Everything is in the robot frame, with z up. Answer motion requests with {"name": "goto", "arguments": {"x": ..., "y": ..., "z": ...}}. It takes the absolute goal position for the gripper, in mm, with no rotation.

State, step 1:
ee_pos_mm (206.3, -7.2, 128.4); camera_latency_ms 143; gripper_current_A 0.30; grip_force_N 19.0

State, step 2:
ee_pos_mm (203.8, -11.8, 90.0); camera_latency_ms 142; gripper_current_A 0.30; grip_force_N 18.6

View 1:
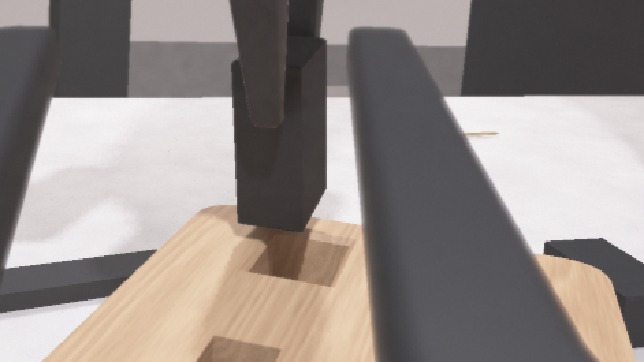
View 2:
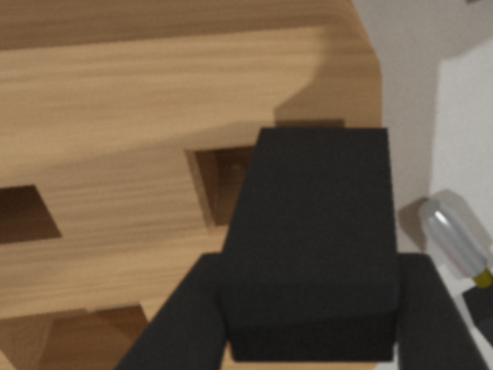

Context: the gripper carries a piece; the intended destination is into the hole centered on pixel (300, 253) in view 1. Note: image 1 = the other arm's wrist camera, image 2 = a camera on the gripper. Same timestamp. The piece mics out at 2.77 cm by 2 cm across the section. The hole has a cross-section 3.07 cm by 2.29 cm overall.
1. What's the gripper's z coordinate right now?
90.0 mm
